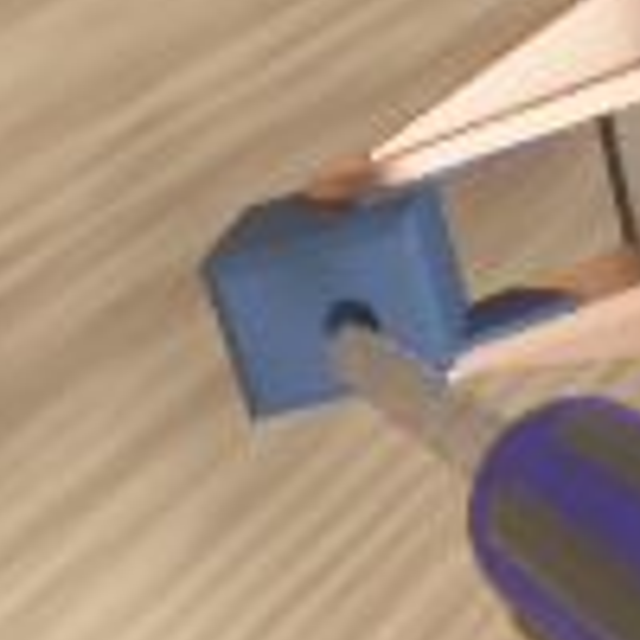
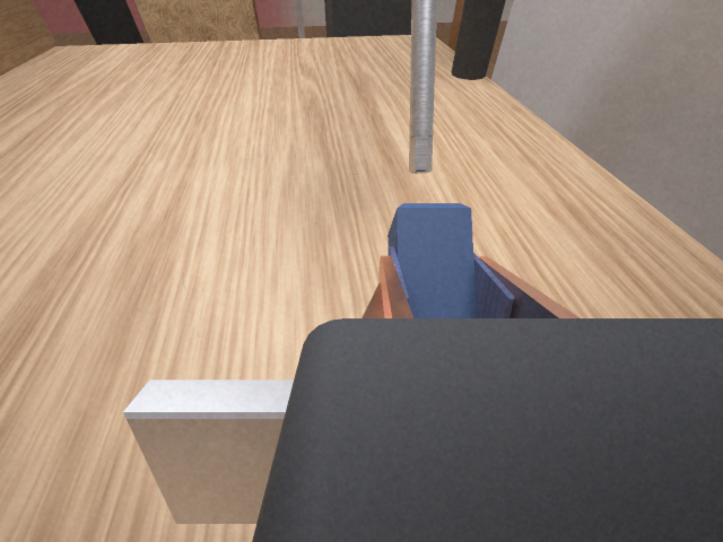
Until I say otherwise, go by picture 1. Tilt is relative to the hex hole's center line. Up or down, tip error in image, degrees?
Down 3.8°
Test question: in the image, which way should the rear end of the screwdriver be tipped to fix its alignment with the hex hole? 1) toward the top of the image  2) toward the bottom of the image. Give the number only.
2
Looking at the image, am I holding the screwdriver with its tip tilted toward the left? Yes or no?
Yes
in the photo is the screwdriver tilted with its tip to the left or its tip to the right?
left
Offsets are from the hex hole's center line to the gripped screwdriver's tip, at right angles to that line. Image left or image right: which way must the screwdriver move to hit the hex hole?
Image left
